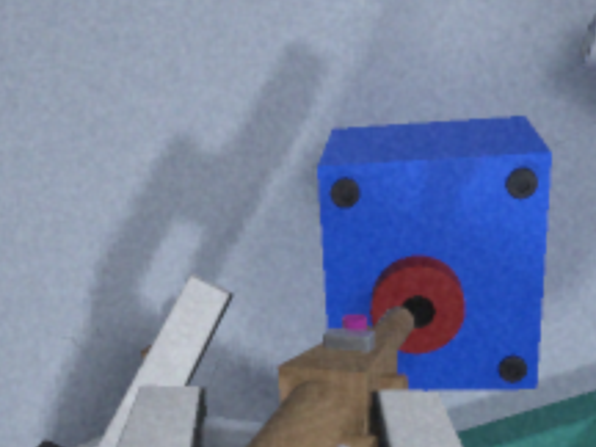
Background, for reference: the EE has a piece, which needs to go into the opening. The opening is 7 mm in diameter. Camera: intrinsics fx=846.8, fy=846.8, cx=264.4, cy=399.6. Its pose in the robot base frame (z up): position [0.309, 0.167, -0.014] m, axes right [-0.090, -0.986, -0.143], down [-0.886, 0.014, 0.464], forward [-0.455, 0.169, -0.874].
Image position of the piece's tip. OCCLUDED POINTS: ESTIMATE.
(398, 321)
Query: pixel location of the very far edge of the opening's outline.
(417, 327)
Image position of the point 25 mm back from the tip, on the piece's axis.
(363, 367)
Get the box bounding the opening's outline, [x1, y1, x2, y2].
[400, 296, 434, 327]
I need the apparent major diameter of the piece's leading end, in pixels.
32
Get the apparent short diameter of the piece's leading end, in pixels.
29
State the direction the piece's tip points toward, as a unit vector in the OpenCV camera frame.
[0.38, -0.40, 0.83]
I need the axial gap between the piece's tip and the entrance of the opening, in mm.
6.4
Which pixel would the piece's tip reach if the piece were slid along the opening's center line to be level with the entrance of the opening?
(399, 309)
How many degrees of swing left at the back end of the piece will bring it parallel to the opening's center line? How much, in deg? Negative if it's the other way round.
-14
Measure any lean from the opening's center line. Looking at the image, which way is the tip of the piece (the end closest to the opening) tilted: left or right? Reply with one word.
right
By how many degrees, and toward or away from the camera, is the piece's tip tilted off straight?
4 degrees, away from the camera.
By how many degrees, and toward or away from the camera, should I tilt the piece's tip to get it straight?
4 degrees, toward the camera.
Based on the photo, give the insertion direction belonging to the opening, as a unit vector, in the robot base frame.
[0.00, 0.00, -1.00]
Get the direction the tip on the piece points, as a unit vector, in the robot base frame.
[-0.06, -0.24, -0.97]
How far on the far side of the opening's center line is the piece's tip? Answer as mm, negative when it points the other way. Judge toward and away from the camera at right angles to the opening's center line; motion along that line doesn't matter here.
-0.7
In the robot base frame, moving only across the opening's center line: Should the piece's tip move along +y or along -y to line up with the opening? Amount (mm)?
3.7 mm -y
